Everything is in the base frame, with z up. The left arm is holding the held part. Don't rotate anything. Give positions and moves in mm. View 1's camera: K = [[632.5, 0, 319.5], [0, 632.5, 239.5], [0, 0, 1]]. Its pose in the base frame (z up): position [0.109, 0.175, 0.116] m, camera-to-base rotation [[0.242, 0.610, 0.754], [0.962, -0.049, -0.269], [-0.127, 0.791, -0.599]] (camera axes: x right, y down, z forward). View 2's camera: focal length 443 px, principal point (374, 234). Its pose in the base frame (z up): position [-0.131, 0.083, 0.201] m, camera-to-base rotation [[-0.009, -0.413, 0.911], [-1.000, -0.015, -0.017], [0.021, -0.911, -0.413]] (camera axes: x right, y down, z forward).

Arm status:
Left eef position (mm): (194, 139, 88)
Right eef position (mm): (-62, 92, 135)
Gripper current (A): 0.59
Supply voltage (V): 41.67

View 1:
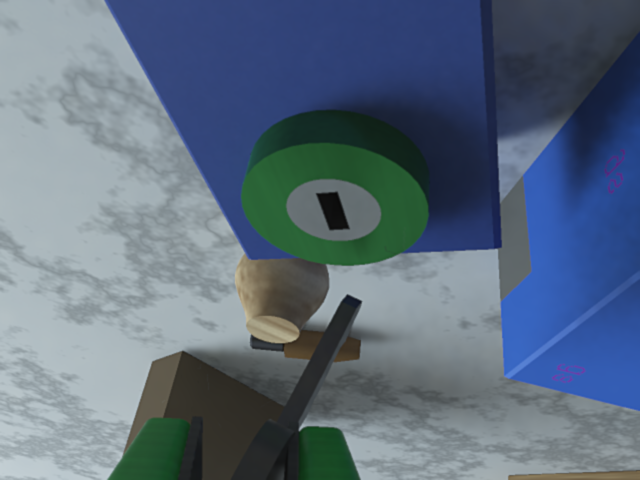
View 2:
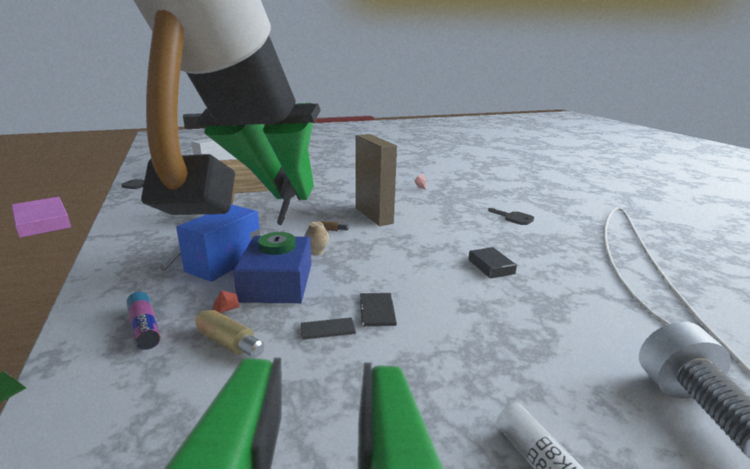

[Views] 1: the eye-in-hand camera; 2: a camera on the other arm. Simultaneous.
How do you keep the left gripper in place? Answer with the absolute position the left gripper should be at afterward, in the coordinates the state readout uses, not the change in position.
(194, 139, 88)
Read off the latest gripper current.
0.59 A
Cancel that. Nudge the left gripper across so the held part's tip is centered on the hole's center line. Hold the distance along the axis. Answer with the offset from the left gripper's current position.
(-16, 0, 0)
